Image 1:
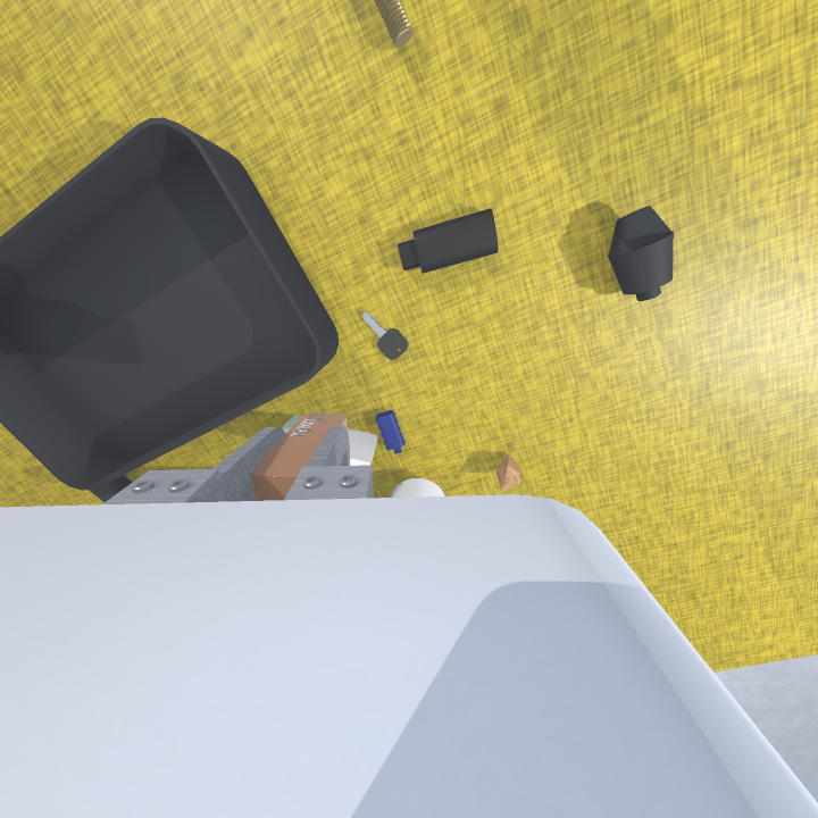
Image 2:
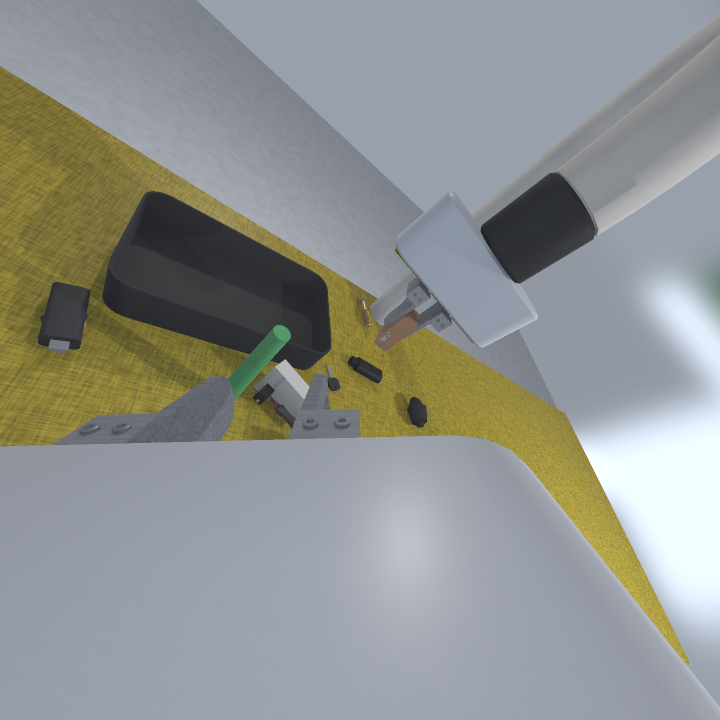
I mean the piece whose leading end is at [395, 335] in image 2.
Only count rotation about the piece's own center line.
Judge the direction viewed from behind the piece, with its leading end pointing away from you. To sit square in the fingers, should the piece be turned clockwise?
No
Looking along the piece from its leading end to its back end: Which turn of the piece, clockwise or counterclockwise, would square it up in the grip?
Clockwise
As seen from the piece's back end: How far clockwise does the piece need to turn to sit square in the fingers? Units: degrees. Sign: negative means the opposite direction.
-4.1
